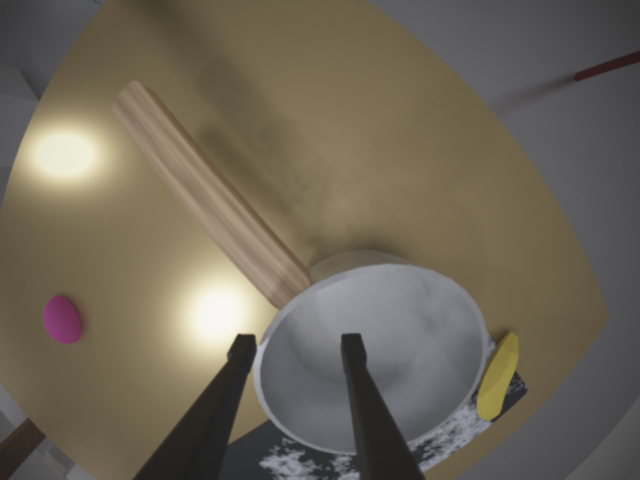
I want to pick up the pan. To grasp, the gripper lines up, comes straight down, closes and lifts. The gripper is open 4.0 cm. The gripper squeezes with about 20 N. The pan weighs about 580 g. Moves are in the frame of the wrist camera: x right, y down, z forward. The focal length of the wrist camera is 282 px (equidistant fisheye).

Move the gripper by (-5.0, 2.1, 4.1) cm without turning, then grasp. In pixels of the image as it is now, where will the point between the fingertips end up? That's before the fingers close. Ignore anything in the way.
(227, 347)

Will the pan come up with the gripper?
No

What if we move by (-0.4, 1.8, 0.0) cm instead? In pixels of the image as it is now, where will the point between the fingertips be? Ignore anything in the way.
(290, 376)

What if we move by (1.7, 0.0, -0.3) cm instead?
(334, 345)
